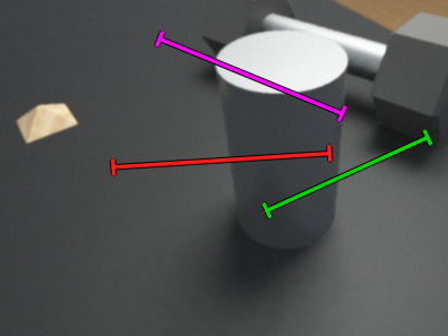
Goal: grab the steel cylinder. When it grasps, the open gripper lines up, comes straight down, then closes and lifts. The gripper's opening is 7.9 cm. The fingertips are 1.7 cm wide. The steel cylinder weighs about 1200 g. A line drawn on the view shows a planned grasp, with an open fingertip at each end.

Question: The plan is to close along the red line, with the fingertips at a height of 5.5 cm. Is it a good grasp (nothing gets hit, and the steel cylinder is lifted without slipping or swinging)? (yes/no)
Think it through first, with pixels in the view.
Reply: Open fingertips: (113, 167) and (329, 153)
Way in: a finger hits the steel cylinder at (329, 79).
Answer: no
